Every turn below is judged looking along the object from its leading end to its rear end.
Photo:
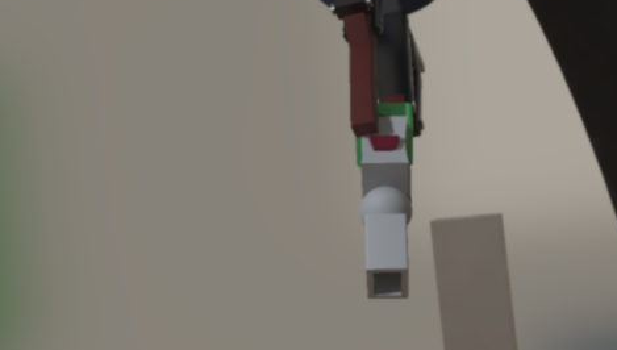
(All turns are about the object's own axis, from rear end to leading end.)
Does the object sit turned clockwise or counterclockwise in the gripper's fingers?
clockwise
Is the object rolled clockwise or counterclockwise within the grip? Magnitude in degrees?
clockwise, 15 degrees
